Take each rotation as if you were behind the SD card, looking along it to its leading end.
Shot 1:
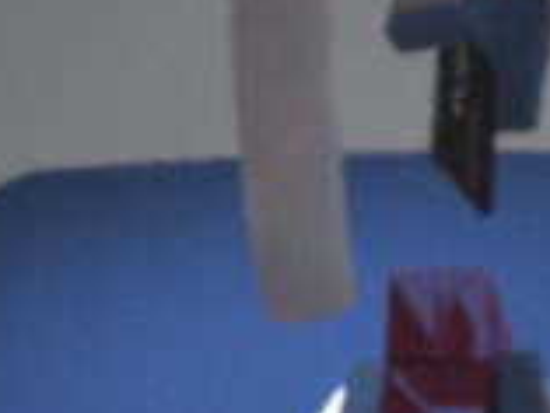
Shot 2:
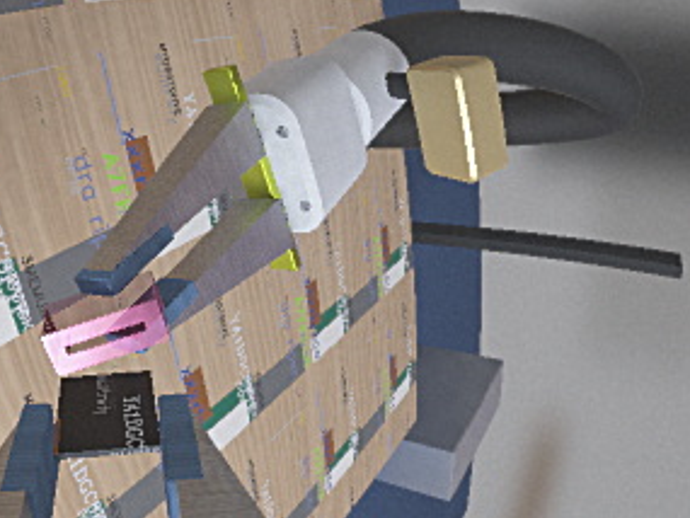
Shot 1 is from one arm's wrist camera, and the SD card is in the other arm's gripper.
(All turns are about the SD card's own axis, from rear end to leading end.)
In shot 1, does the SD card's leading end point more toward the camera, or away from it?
Toward
